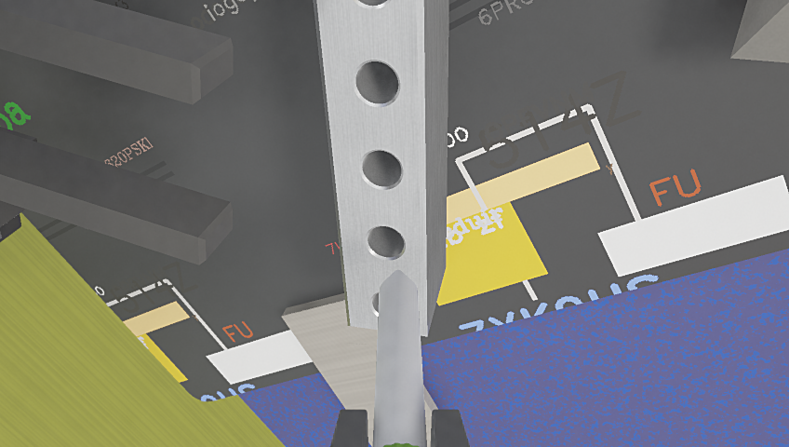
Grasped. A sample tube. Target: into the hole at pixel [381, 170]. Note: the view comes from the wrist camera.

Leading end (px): [398, 273]
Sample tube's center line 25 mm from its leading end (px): [398, 330]
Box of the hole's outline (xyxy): [361, 151, 400, 187]
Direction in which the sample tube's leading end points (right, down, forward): [0.00, -0.46, 0.89]
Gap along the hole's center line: 17.3 mm
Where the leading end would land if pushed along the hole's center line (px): [411, 238]
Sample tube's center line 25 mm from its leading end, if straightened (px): [374, 337]

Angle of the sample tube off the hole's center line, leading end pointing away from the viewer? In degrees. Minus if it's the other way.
10.6

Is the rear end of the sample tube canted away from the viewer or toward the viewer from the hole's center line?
Toward

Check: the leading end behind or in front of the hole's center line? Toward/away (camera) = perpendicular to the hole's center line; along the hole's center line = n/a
Behind

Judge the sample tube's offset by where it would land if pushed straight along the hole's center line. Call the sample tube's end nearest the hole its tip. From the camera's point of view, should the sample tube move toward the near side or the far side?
Toward the near side.
